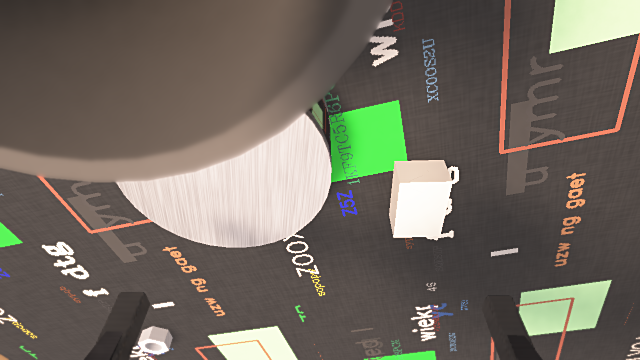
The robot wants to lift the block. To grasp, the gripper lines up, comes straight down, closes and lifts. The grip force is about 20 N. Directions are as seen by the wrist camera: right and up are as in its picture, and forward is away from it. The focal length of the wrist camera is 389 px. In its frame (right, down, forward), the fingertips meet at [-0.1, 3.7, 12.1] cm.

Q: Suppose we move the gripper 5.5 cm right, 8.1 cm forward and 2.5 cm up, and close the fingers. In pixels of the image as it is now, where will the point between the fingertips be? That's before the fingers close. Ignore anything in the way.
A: [424, 203]

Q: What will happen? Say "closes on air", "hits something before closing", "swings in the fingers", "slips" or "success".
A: success

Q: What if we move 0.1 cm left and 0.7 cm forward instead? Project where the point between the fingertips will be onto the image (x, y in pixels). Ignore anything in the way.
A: [313, 293]

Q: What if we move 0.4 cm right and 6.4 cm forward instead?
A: [325, 258]
